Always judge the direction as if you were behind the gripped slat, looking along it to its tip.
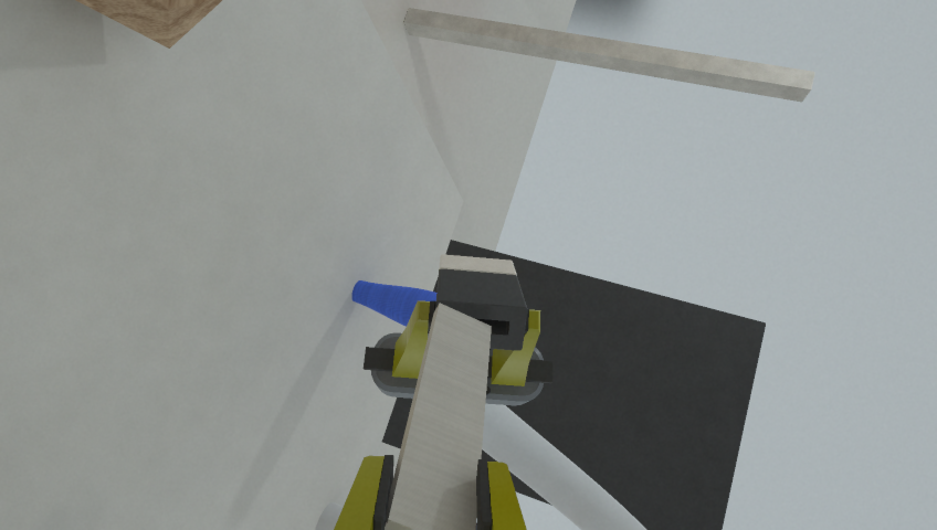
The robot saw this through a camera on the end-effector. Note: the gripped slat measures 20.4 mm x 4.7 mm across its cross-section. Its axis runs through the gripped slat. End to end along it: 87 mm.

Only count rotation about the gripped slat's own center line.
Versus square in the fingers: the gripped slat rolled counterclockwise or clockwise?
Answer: Clockwise
